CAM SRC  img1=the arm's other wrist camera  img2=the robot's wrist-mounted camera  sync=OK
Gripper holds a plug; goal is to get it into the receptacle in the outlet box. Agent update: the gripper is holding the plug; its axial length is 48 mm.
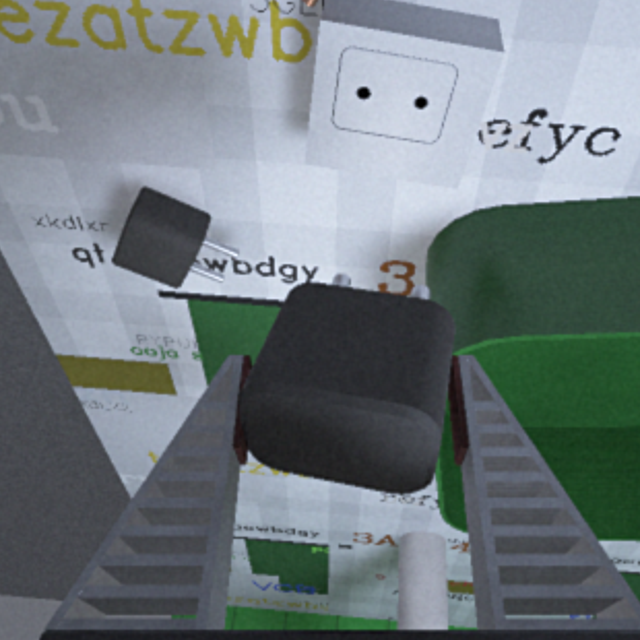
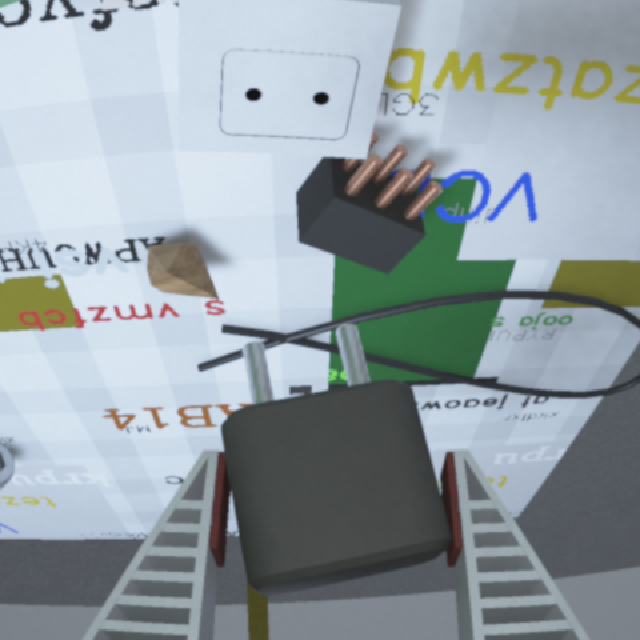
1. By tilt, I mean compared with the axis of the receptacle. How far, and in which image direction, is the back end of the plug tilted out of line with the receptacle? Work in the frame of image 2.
8° to the right

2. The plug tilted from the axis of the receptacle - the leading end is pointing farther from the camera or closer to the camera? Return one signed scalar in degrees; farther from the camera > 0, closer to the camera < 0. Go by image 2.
-10

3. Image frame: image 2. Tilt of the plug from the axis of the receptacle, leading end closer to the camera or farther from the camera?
Closer

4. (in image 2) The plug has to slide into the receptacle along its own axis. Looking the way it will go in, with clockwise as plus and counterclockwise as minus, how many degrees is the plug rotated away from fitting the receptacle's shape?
-8°

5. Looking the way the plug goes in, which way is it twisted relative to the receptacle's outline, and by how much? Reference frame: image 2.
Counterclockwise, 8°
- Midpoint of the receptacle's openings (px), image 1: (392, 98)
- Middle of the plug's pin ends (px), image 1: (381, 285)
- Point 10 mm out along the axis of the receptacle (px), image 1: (391, 114)
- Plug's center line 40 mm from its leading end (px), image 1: (345, 411)
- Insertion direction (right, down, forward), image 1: [0.07, -0.74, 0.67]
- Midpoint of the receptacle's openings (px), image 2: (287, 96)
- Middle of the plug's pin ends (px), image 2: (299, 336)
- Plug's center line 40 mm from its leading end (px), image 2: (342, 531)
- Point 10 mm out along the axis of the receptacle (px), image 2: (288, 117)
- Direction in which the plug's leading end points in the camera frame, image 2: [-0.21, -0.91, 0.37]
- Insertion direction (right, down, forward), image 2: [-0.07, -0.85, 0.53]
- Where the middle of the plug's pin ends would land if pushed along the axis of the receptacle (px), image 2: (287, 96)
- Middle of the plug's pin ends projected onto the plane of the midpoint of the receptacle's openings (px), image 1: (392, 98)
